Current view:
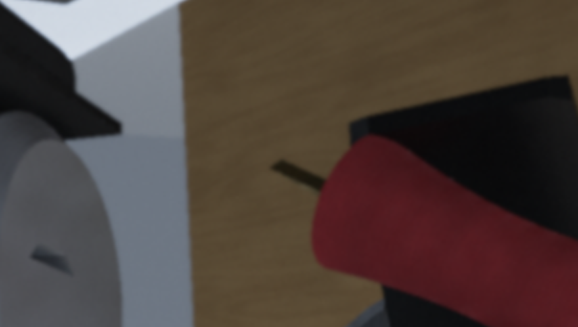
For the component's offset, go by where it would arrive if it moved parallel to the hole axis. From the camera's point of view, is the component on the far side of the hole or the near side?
The far side
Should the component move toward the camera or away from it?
toward
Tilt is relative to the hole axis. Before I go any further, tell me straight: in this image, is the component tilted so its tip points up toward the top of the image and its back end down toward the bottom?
Yes
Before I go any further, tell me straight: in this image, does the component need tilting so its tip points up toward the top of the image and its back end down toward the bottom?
No
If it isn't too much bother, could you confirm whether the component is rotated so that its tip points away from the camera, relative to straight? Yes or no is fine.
Yes
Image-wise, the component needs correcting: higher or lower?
Lower
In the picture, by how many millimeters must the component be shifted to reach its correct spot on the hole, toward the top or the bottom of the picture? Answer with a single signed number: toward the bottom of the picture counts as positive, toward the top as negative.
+4.8 mm
